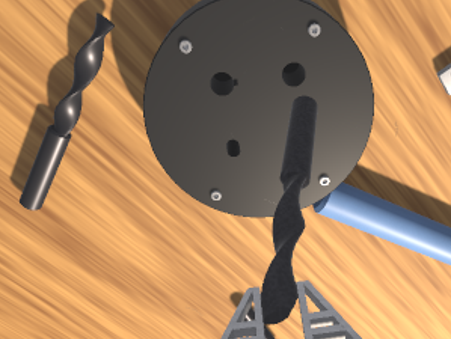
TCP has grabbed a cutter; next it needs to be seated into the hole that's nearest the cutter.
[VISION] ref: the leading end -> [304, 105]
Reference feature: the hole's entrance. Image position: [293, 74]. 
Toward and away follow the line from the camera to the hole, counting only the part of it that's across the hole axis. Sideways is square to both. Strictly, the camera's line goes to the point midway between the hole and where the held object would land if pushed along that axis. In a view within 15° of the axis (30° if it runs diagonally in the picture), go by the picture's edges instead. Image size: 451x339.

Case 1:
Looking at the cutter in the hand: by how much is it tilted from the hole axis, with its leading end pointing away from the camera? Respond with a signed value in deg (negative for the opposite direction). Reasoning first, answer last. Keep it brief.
Leading end at [304, 105]
50 mm back along its center line: [291, 204]
If it were straight, that would be at [328, 162]
The difference has a component of 29.6 px further from the camera
At about 3.11 px/mm, that's 29.6 / 3.11 = 9.5 mm
Its tail end leans asin(9.5 / 50) = 11° that way, so its leading end points nearer to the camera
So: -11

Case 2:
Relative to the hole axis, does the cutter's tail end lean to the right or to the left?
Left

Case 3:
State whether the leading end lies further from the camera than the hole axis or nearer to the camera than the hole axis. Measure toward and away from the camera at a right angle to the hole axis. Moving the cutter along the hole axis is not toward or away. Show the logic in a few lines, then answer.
Leading end at [304, 105], hole at [293, 74]
Gap along the axis ≈ 34.3 mm
Pushed straight in, it lands at [294, 80]
Its miss has a component of 5.1 px further from the camera
Scale that way ≈ 2.38 px/mm
Offset = 5.1 / 2.38 = 2.1 mm
So: Further
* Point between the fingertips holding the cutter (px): [278, 288]
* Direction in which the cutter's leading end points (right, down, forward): [0.10, -0.75, 0.65]
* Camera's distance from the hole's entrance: 21.6 cm
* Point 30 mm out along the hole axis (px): [302, 96]
